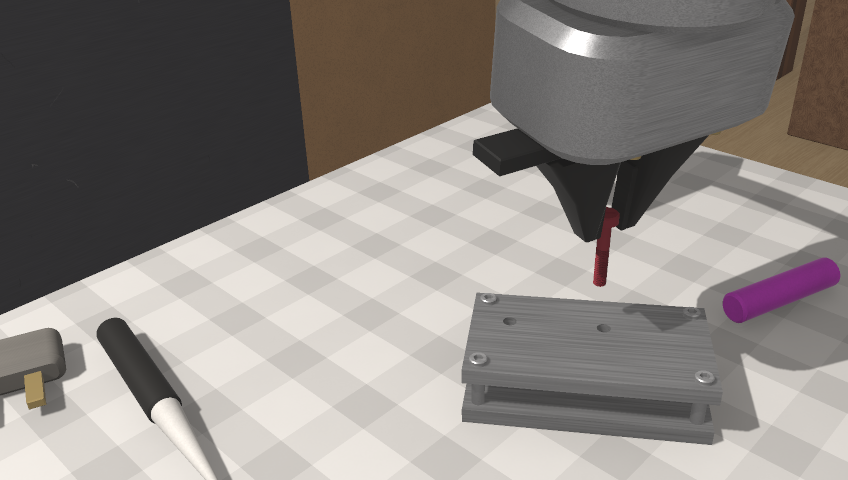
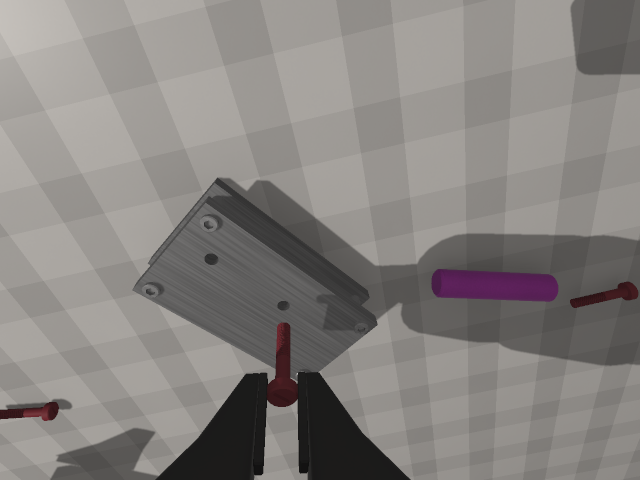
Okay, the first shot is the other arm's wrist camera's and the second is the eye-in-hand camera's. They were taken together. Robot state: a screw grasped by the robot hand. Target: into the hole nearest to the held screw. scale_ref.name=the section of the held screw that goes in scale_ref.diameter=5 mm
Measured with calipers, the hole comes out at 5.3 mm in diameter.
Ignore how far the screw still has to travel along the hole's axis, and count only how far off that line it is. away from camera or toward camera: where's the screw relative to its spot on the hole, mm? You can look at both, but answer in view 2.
toward camera, 4.9 mm
